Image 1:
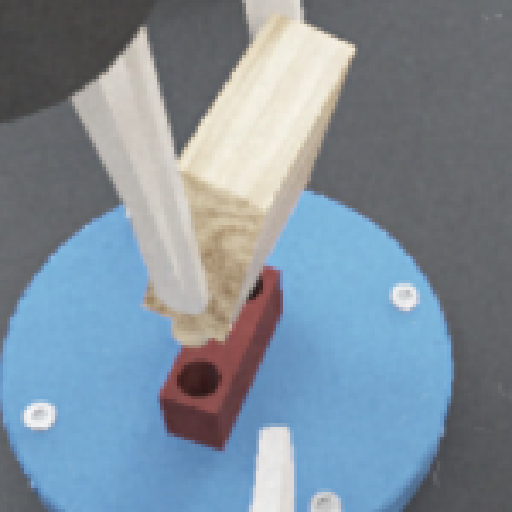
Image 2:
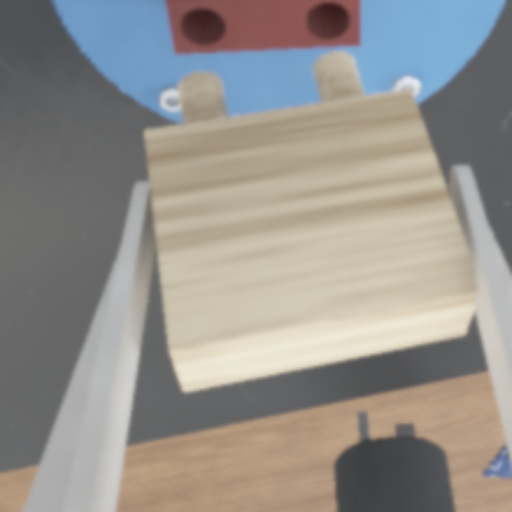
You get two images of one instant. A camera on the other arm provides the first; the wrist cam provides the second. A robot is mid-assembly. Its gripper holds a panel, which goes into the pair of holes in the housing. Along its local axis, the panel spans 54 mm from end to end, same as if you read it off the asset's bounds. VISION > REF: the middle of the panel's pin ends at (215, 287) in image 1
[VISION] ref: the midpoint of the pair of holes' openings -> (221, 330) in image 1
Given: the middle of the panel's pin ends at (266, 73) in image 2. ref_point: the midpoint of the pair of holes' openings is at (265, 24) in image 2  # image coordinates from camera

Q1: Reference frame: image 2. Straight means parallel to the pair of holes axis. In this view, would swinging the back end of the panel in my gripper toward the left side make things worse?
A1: No

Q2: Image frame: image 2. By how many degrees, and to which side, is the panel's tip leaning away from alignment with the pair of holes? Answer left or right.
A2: 10 degrees, left

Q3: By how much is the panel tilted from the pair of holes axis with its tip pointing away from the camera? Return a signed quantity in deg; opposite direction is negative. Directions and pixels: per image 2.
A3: -11

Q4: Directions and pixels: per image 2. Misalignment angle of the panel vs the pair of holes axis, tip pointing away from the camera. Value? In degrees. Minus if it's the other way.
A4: -11

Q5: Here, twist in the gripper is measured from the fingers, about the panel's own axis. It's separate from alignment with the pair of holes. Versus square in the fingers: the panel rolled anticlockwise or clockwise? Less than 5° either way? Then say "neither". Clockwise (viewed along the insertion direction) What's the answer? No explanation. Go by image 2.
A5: neither
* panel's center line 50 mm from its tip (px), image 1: (266, 118)
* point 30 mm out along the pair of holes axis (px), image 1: (211, 252)
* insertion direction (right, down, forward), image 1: [-0.08, 0.49, 0.87]
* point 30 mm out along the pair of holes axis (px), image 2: (264, 122)
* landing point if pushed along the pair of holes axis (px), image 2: (267, 22)
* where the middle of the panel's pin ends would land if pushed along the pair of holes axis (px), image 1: (220, 329)

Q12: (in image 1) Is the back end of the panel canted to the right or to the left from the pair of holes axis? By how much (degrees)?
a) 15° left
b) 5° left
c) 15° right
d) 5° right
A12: c

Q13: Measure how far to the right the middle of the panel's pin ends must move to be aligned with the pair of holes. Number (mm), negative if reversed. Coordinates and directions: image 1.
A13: 0.1

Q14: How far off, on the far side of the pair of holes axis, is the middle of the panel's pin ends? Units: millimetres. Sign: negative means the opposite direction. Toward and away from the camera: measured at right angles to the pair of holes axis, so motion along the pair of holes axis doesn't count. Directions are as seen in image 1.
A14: 0.5
